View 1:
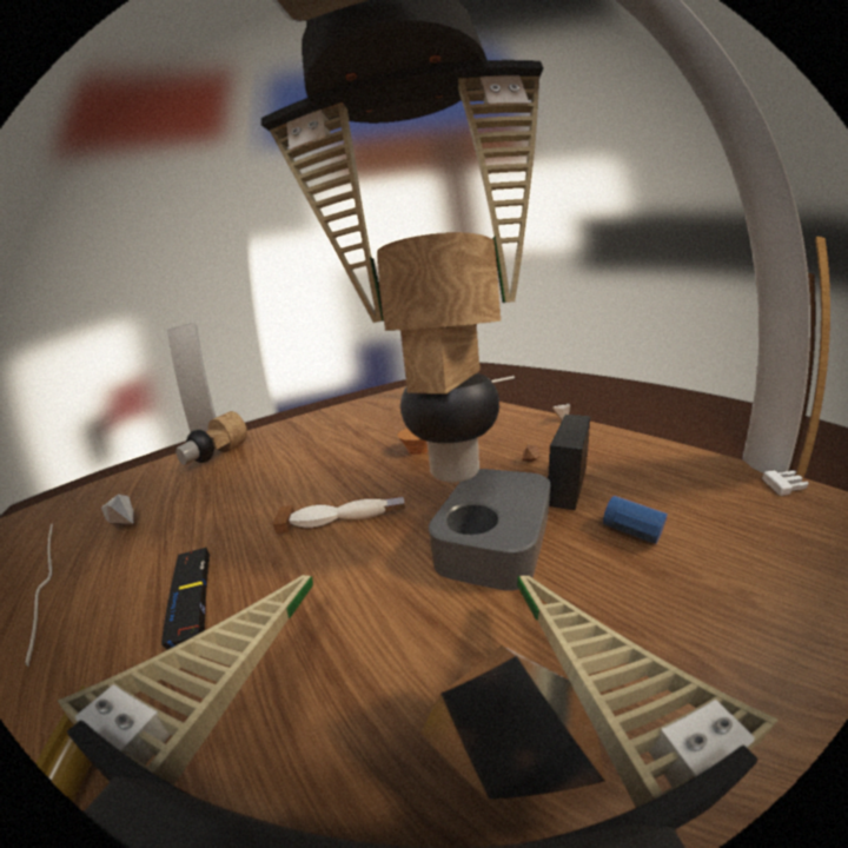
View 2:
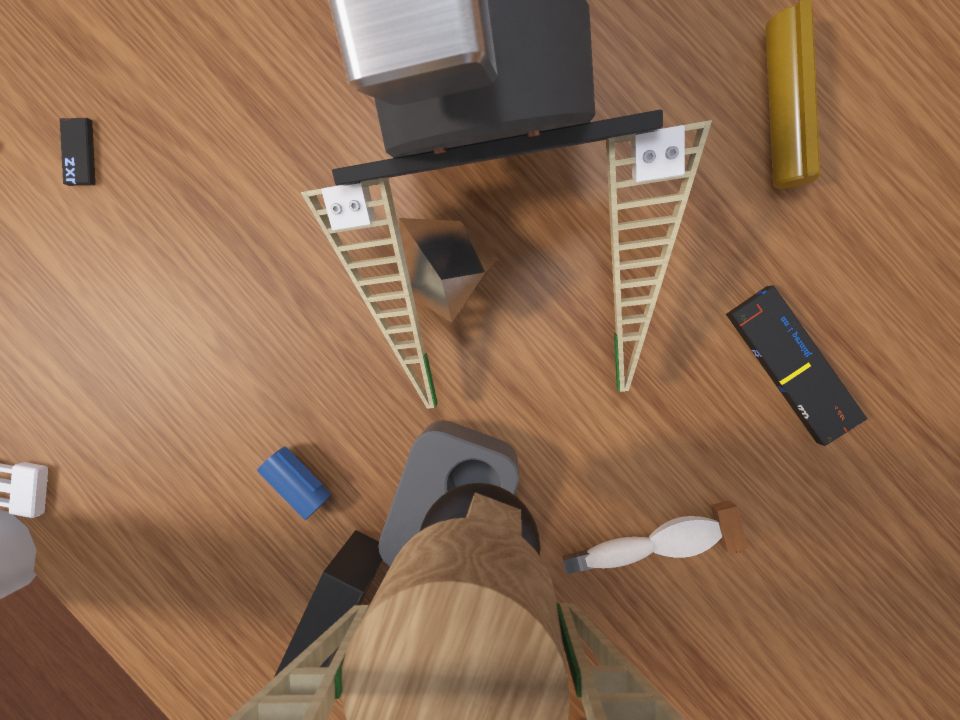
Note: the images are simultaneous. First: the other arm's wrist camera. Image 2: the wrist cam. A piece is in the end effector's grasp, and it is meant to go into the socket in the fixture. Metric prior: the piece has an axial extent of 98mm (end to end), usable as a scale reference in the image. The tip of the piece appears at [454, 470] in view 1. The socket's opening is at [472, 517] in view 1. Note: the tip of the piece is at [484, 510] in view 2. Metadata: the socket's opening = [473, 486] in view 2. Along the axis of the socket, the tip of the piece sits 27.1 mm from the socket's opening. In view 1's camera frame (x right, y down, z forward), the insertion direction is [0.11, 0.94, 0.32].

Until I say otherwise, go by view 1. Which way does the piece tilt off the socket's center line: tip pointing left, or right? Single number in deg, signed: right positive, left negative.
-1
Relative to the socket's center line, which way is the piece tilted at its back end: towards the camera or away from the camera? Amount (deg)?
1 degree towards
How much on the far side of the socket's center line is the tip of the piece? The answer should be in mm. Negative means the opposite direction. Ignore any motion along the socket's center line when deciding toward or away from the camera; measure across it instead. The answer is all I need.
0.7
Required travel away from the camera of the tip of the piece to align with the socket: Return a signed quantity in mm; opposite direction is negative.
-0.7
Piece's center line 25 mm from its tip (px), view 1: [451, 419]
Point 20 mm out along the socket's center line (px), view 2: [469, 502]
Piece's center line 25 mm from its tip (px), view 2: [480, 536]
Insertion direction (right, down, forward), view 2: [0.07, -0.07, 1.00]
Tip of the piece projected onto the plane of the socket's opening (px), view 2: [488, 487]
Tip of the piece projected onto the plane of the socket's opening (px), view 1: [458, 517]
